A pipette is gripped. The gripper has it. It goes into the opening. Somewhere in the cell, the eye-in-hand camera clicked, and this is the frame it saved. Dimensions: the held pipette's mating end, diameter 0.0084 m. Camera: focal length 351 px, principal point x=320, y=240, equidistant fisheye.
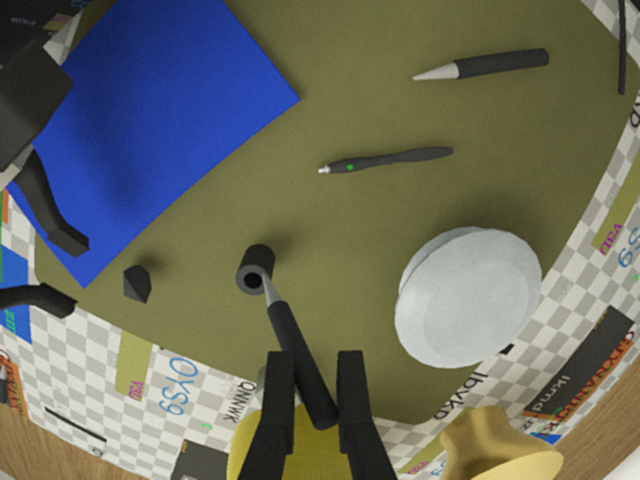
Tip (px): x=263, y=274
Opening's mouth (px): x=252, y=280
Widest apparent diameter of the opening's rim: 19 px
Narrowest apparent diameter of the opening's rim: 16 px
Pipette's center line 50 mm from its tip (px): x=297, y=354
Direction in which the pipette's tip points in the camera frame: [-0.37, -0.58, 0.72]
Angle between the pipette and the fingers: 22°
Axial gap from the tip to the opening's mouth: 0.5 mm
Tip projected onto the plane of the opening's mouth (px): x=264, y=273
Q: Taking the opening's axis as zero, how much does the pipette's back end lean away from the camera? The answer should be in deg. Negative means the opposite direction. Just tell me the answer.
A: 9
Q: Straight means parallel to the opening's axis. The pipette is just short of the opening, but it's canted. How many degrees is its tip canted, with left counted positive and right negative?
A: +24°
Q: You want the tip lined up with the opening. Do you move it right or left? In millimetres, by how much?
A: Left, 4.4 mm
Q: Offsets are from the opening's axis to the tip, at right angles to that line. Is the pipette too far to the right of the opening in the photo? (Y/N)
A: Y
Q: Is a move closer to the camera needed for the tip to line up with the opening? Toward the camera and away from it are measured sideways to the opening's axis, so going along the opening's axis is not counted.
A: No
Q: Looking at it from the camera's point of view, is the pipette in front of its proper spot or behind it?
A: front
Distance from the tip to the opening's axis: 7.2 mm
